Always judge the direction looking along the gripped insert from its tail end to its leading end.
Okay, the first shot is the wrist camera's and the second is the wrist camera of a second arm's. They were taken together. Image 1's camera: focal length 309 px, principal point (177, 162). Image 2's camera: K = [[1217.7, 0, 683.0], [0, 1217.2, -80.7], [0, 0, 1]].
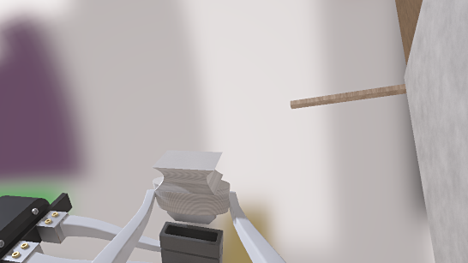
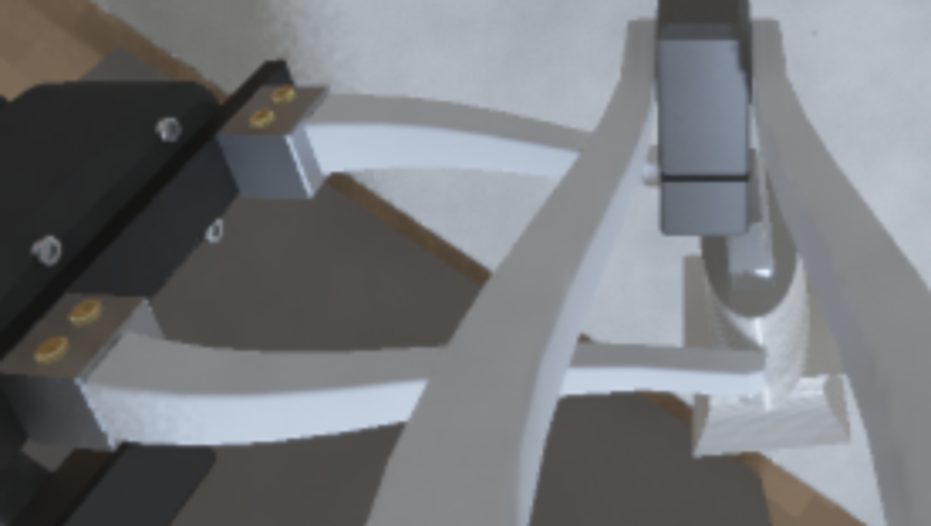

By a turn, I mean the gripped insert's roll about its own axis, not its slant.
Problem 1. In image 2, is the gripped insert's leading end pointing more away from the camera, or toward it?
toward
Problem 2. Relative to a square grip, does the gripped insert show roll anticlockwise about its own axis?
no
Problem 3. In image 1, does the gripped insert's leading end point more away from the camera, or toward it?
away
